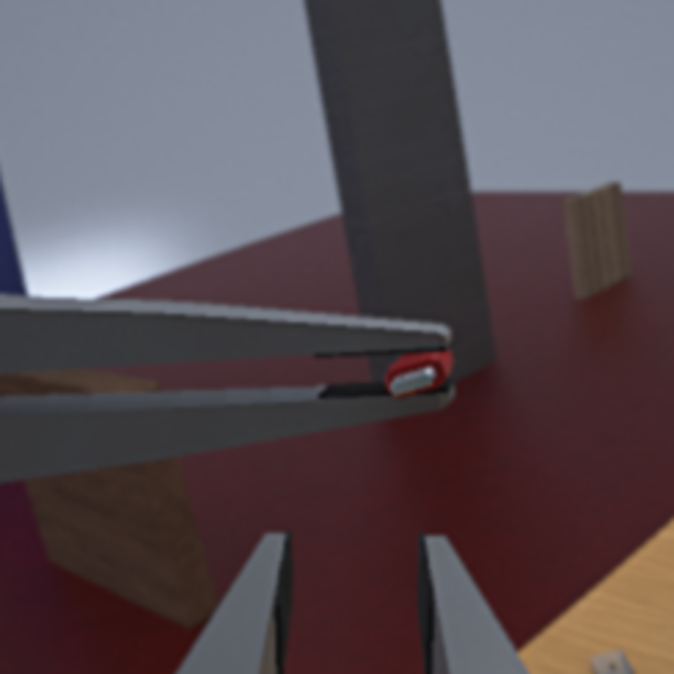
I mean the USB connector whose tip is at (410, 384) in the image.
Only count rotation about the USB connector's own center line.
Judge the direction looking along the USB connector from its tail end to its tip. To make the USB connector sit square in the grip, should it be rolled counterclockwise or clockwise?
Counterclockwise
